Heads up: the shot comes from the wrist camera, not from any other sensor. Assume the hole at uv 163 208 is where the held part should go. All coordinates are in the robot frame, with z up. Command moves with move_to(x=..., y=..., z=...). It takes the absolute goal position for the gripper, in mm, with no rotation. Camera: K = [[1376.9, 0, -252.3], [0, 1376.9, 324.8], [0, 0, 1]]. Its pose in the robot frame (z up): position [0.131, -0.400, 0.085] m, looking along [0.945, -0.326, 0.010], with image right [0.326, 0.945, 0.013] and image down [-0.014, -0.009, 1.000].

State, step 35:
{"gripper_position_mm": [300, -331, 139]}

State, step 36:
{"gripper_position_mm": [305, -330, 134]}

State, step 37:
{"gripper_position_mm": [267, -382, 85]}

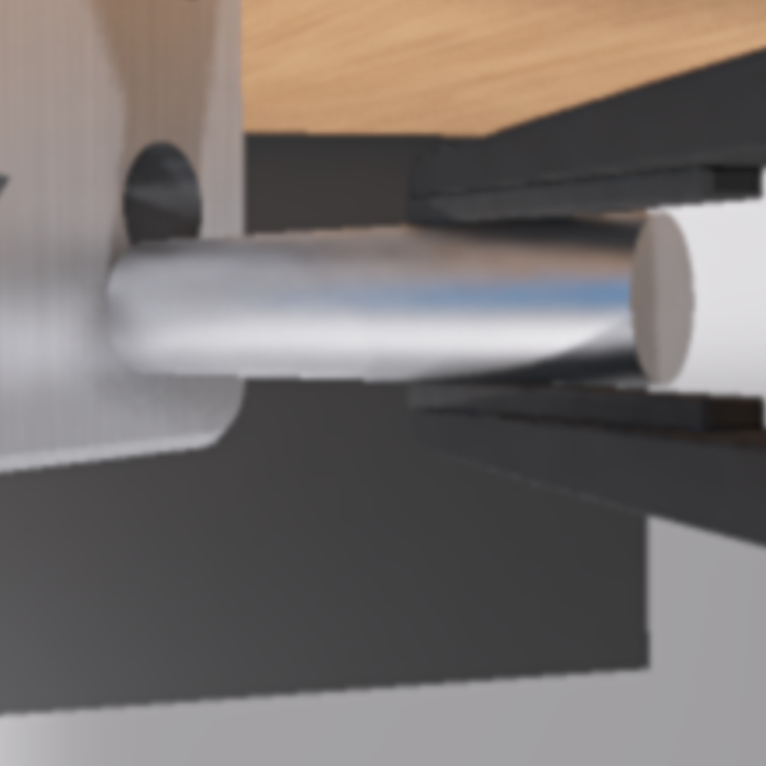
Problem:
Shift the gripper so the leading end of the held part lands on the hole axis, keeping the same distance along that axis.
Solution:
move_to(x=270, y=-380, z=74)
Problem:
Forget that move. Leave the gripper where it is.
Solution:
move_to(x=267, y=-382, z=85)
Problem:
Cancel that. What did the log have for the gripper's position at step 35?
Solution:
[300, -331, 139]
